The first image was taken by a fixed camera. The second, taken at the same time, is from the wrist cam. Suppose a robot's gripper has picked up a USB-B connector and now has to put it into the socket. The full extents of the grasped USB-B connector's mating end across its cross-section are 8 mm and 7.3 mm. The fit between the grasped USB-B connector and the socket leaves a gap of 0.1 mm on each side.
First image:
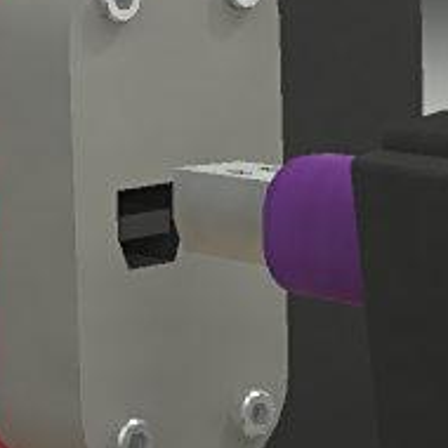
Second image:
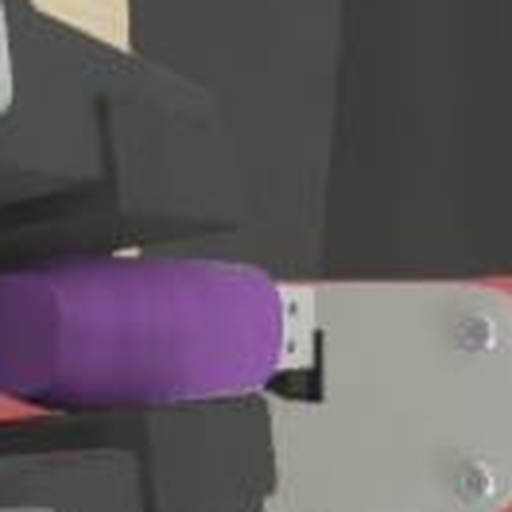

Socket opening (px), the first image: (150, 225)
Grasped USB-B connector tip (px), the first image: (205, 206)
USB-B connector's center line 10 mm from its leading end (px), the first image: (291, 219)
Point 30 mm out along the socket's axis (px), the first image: (407, 269)
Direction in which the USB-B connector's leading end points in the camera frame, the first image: [-0.54, -0.04, 0.84]
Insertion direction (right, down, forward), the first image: [-0.54, -0.04, 0.84]
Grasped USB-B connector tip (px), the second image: (281, 325)
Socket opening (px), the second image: (293, 365)
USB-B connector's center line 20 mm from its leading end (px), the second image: (190, 327)
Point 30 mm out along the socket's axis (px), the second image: (164, 379)
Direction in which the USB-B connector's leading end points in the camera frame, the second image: [0.58, -0.08, 0.81]
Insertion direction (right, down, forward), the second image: [0.58, -0.08, 0.81]
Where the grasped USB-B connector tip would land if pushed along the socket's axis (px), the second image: (324, 324)
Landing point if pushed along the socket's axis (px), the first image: (111, 191)
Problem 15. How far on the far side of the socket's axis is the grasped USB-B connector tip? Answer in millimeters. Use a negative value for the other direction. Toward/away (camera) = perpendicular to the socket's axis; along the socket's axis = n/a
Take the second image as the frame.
-4.1
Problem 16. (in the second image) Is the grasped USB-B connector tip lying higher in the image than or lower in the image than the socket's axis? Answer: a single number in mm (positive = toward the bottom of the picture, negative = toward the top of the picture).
-4.5
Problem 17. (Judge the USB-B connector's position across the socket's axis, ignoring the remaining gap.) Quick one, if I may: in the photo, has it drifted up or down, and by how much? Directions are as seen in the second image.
Up, 4.5 mm
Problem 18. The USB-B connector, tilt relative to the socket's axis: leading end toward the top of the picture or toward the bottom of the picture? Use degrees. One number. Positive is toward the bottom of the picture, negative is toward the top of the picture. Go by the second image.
0
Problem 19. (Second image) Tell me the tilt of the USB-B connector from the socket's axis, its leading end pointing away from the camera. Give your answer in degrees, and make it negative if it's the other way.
0
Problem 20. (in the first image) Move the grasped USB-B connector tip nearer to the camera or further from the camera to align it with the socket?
Further
